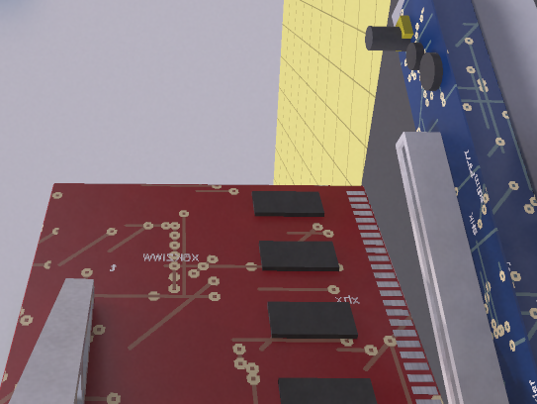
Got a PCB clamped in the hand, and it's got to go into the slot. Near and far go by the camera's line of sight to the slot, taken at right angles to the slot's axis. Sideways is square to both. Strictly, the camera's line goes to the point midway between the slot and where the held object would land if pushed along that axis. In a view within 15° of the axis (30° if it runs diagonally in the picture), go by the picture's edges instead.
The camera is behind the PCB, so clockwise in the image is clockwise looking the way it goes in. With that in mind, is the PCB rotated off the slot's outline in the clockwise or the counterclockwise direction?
It's rotated off in the counterclockwise direction.
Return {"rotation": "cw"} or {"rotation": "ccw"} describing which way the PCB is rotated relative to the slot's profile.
{"rotation": "ccw"}
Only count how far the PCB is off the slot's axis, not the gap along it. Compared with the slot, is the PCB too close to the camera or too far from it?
Too close
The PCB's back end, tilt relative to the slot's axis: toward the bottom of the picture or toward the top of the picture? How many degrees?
0°
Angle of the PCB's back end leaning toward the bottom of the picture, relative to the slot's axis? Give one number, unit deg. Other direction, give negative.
0
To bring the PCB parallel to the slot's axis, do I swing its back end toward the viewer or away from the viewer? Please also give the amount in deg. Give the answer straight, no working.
Toward, 2°
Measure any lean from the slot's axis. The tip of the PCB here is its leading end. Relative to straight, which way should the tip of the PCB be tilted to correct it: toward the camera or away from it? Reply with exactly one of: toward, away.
away
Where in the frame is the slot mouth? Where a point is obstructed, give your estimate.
(442, 340)
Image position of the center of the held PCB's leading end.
(415, 330)
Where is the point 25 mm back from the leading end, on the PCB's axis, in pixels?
(260, 329)
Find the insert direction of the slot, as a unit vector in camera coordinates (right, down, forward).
[1.00, 0.03, 0.03]
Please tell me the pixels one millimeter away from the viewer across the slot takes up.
2.4
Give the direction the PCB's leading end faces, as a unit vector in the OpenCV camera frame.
[1.00, 0.01, 0.00]
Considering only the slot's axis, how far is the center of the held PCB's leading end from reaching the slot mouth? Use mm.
5.0 mm
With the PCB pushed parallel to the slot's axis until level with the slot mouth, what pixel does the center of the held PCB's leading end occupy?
(445, 330)
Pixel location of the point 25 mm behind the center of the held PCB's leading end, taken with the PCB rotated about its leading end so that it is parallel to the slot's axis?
(261, 328)
